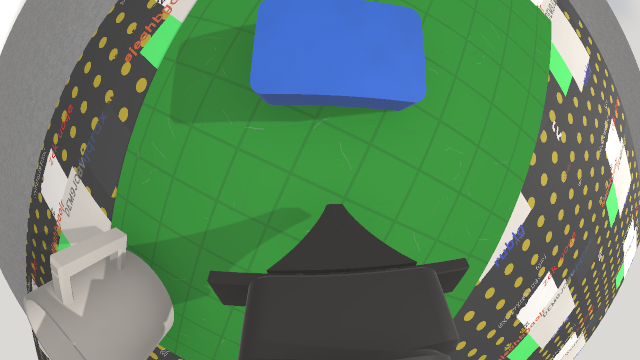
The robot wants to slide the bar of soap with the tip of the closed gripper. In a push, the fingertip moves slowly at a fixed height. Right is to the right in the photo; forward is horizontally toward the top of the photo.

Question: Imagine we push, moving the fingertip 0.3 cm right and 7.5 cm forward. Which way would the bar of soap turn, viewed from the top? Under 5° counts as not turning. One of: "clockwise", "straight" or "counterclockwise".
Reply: straight

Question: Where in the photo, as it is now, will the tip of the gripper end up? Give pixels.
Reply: [339, 75]
